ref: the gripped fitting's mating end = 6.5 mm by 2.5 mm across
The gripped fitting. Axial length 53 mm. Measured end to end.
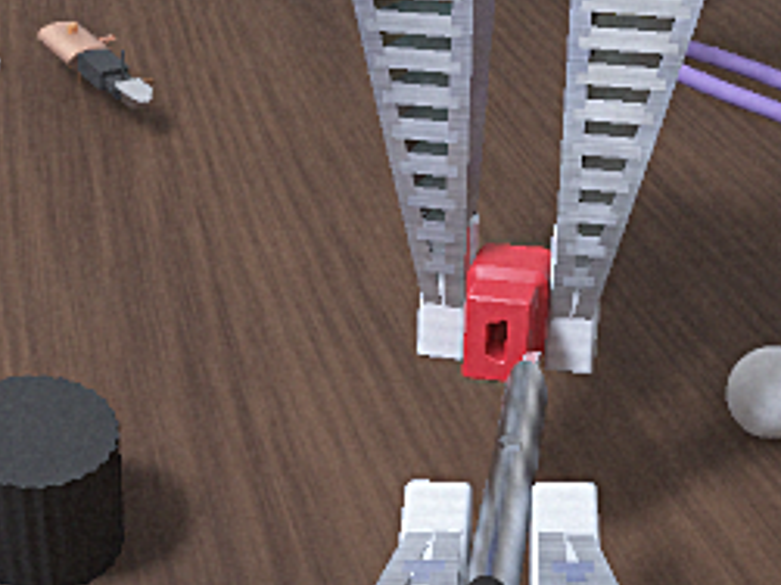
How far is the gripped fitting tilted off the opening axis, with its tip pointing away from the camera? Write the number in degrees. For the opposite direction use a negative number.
-8
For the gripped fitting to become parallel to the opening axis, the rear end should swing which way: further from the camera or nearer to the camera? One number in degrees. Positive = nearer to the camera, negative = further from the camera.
8
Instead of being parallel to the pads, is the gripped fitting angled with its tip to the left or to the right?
right
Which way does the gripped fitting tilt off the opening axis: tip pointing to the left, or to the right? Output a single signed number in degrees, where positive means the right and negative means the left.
-4
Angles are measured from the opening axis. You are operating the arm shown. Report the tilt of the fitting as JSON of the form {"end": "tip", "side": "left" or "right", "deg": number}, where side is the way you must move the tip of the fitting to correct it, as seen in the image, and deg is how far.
{"end": "tip", "side": "right", "deg": 4}
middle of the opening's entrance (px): (496, 341)
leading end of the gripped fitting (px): (531, 367)
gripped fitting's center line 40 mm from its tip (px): (500, 540)
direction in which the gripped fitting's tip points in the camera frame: [0.10, -0.30, 0.95]
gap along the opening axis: 7.6 mm
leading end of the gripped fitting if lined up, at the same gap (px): (488, 360)
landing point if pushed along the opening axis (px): (536, 348)
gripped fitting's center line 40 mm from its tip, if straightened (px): (492, 498)
